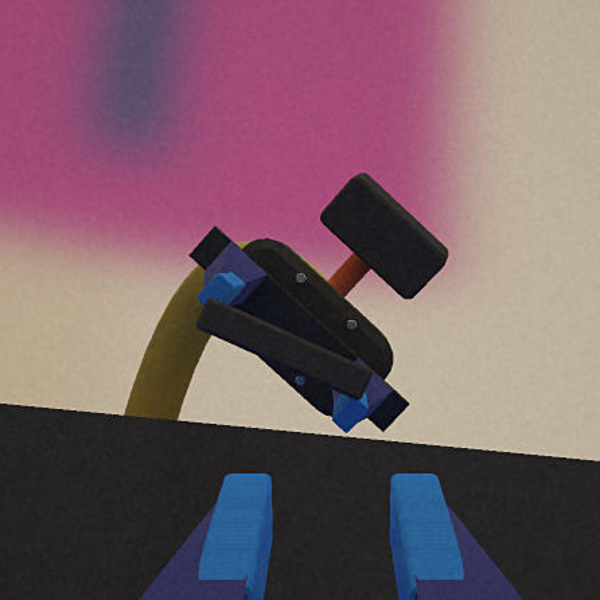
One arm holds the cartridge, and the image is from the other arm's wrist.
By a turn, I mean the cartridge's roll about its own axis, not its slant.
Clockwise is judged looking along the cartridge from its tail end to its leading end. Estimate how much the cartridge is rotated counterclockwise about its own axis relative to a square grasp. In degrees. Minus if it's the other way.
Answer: -18

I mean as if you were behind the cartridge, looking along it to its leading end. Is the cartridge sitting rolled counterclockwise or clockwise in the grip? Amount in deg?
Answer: 18° clockwise

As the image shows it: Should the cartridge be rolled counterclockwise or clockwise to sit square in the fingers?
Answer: clockwise
